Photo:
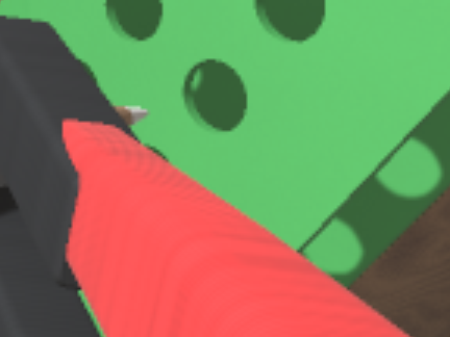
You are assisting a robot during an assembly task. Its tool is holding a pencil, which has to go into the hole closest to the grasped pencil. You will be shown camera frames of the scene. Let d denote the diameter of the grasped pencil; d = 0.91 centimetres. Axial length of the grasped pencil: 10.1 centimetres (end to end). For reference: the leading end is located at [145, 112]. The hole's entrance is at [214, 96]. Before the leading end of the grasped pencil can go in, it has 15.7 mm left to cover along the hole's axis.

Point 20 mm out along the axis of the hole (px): [114, 112]
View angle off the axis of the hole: 36°
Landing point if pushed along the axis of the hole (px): [222, 99]
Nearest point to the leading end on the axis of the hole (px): [137, 108]

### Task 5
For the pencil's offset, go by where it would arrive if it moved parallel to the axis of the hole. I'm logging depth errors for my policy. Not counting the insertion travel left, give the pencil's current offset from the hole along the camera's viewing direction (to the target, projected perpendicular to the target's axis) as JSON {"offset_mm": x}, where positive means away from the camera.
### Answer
{"offset_mm": -1.1}

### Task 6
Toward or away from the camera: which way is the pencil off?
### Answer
Toward the camera

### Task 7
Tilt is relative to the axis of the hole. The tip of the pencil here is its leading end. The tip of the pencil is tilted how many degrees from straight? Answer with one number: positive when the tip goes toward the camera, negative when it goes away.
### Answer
-8°
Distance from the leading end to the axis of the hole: 1.2 mm
